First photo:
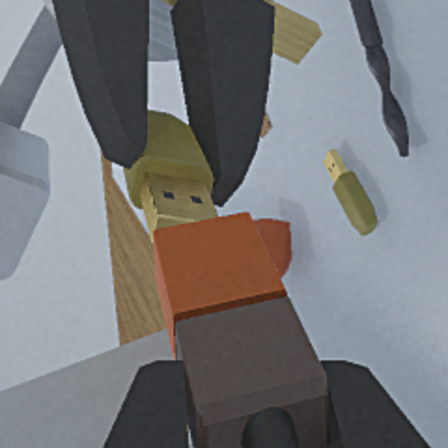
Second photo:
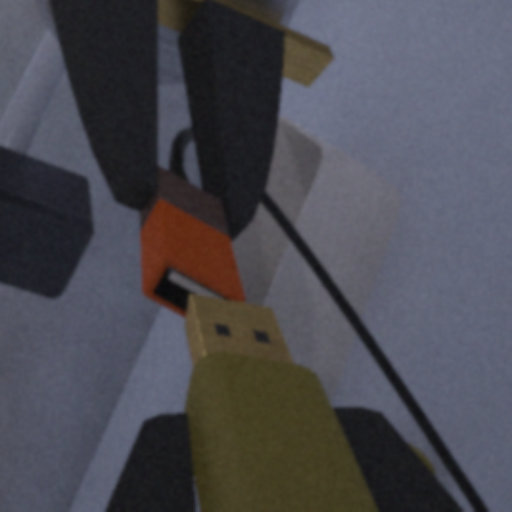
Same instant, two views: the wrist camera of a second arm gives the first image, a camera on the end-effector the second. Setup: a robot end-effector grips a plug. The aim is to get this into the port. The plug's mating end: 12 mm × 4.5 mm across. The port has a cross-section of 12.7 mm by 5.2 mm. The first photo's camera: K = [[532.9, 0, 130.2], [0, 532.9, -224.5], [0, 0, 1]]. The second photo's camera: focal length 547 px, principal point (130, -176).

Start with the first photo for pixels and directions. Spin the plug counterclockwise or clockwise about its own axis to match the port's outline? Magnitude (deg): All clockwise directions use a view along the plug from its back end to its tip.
17.5° clockwise
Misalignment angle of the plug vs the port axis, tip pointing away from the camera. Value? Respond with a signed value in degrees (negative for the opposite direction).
-5.6
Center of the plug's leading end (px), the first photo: (187, 234)
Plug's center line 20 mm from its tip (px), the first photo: (163, 162)
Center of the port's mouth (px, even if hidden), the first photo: (202, 243)
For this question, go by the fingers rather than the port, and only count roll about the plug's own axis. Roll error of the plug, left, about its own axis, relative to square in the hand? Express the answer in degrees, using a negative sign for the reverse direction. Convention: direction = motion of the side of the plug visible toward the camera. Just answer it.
+13.4
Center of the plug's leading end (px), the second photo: (228, 316)
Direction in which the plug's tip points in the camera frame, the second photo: [-0.07, 0.08, 0.99]
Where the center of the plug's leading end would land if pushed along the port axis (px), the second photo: (216, 259)
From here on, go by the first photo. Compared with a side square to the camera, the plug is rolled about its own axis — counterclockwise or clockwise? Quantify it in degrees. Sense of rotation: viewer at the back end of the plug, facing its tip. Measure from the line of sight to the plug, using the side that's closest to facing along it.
32.8° counterclockwise
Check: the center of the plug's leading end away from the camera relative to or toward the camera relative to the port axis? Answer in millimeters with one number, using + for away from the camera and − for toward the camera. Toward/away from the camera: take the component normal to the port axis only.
+6.8
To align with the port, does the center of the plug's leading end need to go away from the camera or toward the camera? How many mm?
6.8 mm toward
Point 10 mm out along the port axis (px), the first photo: (185, 192)
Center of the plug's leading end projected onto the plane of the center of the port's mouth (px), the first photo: (205, 289)
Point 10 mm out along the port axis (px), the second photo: (203, 360)
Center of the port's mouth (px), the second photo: (194, 298)
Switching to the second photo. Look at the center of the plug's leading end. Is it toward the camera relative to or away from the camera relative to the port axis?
Toward
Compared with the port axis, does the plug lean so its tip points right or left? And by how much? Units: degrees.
3.9° left
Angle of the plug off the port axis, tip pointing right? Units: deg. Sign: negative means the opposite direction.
-3.9
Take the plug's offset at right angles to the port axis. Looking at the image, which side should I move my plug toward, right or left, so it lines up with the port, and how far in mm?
Left, 4.5 mm
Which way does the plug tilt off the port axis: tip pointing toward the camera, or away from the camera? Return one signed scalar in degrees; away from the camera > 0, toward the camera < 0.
+4.1
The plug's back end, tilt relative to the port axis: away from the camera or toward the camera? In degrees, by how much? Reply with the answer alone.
4.1° toward
